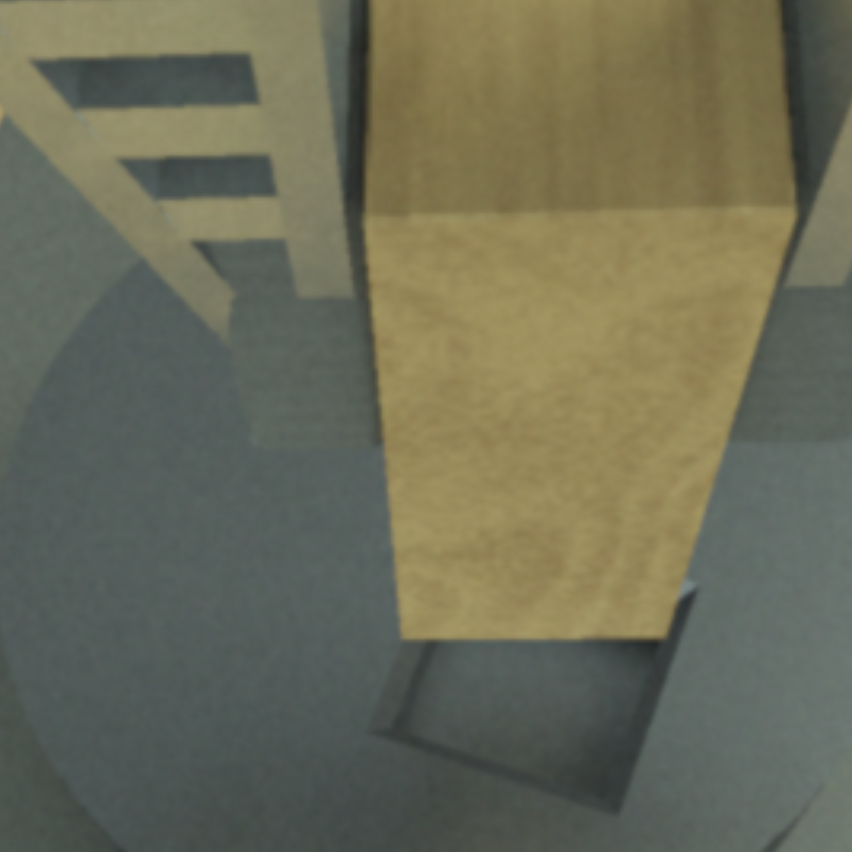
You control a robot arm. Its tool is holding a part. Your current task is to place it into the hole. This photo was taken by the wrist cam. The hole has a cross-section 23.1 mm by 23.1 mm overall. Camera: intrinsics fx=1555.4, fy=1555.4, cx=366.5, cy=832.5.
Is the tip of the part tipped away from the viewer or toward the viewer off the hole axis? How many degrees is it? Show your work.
If it were straight, the part would be seen about 28° from end-on
It's seen about 28° from end-on
Its upper end leans 28 - 28 = 0°
So: 0 deg
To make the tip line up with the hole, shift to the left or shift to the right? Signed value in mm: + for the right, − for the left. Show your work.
Tip at (531, 522), hole at (534, 657)
Gap along the axis ≈ 28.2 mm
Pushed straight in, it lands at (519, 651)
Its miss has a component of 15.4 px to the left
Scale that way ≈ 9.68 px/mm
Offset = 15.4 / 9.68 = 1.6 mm
So: 1.6
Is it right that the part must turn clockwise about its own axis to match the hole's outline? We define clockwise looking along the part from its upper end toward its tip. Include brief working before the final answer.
Across its tip, its midline runs from (403, 523) to (660, 520)
Matched to the hole, that would run from (411, 484) to (653, 560)
So it's rolled about 20° anticlockwise
So: yes
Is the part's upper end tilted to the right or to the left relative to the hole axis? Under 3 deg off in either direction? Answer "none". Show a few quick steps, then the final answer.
Tip at (531, 522)
50 mm back along its center line: (569, 94)
If it were straight, that would be at (569, 94)
The difference has a component of 0.0 px to the right
At about 18.0 px/mm, that's 0.0 / 18.0 = 0.0 mm
Its upper end leans asin(0.0 / 50) = 0° that way
So: none
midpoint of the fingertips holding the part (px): (548, 343)
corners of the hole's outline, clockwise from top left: (467, 529), (675, 594), (605, 792), (390, 720)
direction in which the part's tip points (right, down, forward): [0.06, 0.29, 0.96]
